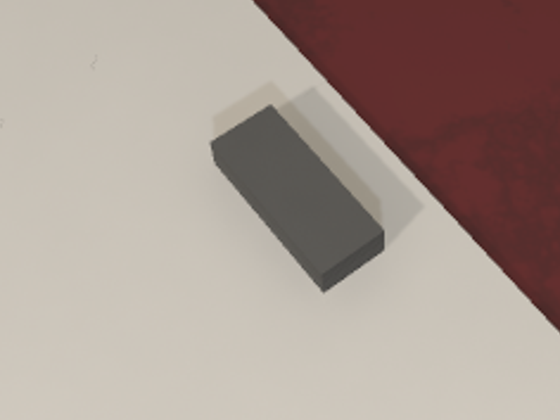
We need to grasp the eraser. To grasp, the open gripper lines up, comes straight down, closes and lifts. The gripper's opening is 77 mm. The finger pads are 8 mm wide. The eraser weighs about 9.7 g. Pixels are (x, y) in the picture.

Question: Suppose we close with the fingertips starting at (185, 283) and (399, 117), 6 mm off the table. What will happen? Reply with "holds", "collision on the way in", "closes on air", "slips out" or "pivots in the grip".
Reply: holds
